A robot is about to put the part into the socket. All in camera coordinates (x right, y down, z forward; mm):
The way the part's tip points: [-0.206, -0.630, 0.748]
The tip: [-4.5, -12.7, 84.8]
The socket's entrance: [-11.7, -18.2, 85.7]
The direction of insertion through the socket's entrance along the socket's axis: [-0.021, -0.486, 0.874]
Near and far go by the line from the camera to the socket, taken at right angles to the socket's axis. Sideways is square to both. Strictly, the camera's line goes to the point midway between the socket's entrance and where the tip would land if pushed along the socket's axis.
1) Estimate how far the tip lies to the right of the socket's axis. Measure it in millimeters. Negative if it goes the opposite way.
7.9

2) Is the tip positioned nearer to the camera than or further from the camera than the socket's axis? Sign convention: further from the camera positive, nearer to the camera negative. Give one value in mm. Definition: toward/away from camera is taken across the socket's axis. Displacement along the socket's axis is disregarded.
2.6

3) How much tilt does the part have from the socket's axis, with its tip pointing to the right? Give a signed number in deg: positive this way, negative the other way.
-12.9

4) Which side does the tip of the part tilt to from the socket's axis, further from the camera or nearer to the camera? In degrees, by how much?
nearer, 8.3°
